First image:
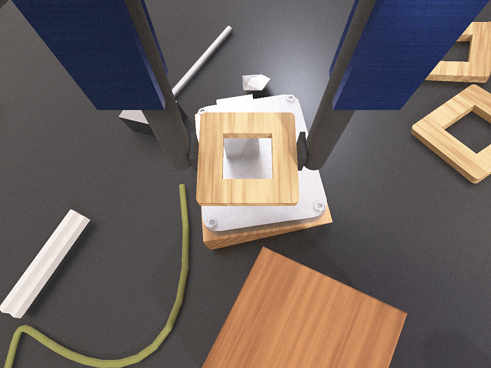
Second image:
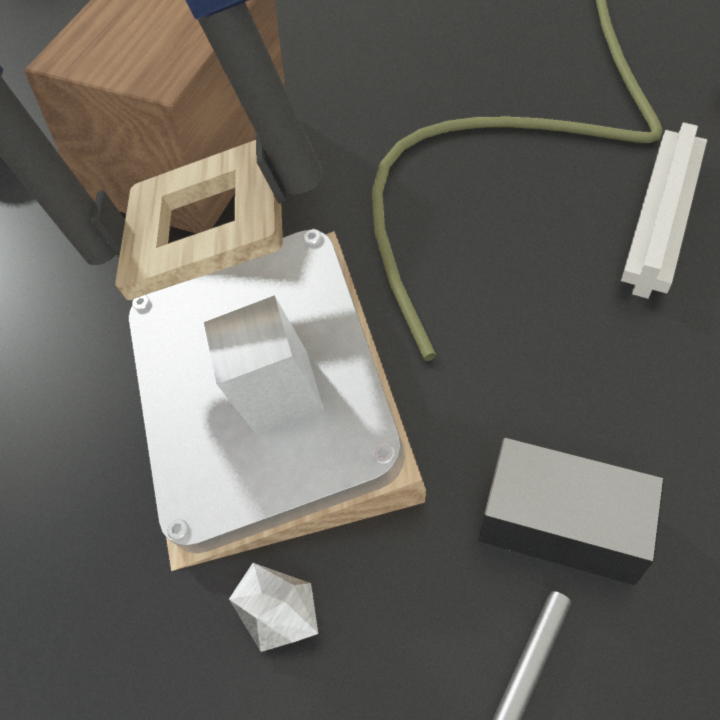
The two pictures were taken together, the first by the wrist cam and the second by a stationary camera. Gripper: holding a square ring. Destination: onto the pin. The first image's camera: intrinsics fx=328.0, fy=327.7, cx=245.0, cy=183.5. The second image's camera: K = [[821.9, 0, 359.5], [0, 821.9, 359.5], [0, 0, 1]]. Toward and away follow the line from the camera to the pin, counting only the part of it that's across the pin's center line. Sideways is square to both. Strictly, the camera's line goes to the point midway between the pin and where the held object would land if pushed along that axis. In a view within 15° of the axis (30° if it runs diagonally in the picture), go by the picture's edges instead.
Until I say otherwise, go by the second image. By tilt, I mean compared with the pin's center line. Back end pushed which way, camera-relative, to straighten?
Toward the camera.
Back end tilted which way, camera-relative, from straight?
Away from the camera.
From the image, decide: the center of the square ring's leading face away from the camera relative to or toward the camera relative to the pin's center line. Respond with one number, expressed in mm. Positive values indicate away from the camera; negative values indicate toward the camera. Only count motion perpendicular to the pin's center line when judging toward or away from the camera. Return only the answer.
39
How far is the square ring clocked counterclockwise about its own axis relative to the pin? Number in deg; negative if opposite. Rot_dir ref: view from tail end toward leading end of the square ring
-8
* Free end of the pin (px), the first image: [236, 110]
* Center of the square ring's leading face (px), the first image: [247, 160]
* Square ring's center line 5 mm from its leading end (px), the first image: [247, 155]
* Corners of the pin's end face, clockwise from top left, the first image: [216, 99], [252, 94], [257, 122], [219, 127]
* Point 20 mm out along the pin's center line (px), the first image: [232, 84]
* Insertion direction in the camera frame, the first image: [0.08, 0.49, 0.87]
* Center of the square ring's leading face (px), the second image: [205, 222]
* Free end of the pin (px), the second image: [246, 338]
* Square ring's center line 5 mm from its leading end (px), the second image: [197, 209]
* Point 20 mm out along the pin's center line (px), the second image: [218, 297]
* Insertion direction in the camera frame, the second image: [0.23, 0.50, 0.84]
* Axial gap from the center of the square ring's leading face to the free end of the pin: 7 mm
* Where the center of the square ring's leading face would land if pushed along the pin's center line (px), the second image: [214, 237]
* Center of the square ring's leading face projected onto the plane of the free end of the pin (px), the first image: [248, 167]
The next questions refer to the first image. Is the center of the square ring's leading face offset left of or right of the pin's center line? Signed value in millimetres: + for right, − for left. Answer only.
2
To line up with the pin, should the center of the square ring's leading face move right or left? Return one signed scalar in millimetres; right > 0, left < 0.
-2
